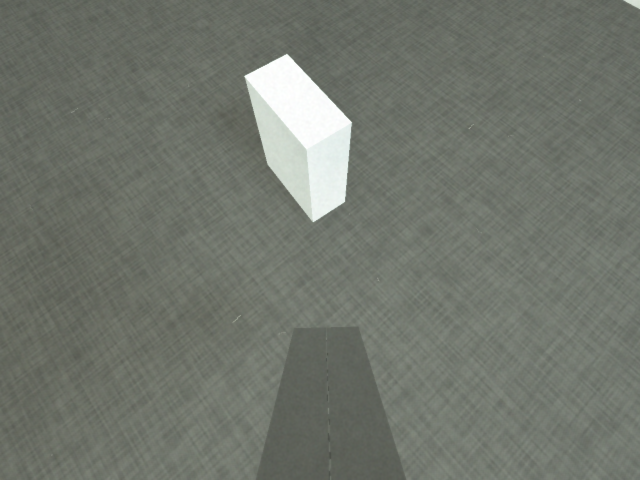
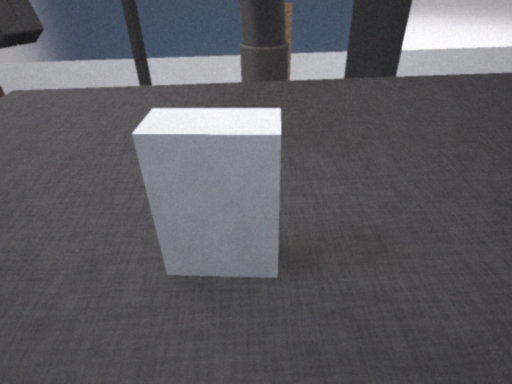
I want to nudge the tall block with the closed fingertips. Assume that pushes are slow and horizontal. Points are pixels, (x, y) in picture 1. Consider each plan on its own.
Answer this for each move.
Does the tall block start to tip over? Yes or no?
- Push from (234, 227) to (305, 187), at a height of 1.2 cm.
No
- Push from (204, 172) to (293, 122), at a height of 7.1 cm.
Yes
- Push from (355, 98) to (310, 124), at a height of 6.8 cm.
Yes
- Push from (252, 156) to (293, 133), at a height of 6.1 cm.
Yes
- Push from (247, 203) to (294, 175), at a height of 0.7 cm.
No
